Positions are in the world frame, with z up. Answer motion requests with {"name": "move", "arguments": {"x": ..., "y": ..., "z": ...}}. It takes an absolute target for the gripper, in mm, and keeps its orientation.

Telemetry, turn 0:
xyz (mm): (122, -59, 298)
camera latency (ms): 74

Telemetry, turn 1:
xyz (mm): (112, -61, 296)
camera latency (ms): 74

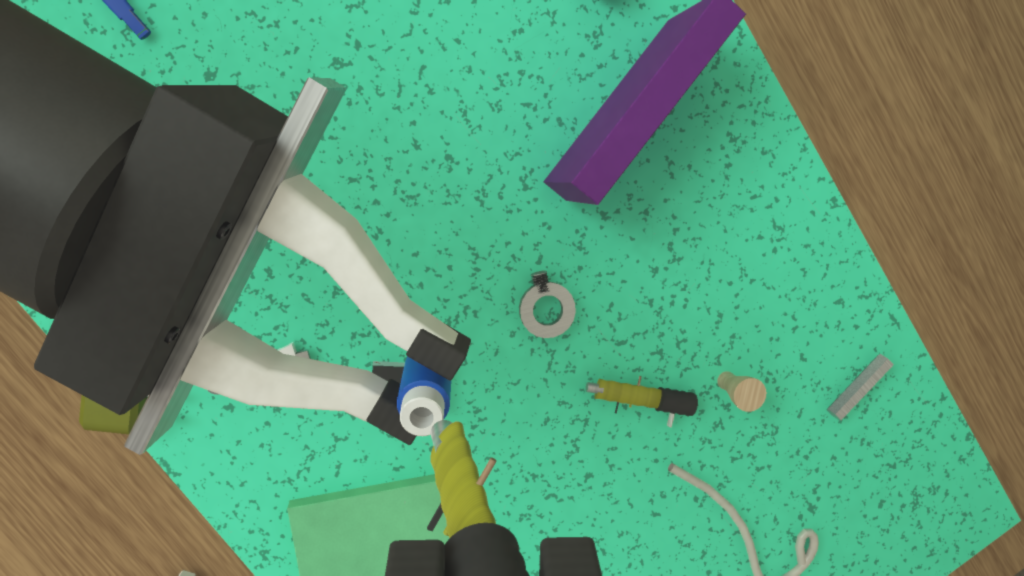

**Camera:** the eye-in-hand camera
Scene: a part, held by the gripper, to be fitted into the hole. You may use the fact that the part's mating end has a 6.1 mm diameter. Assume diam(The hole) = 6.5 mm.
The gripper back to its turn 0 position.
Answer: {"name": "move", "arguments": {"x": 122, "y": -59, "z": 298}}
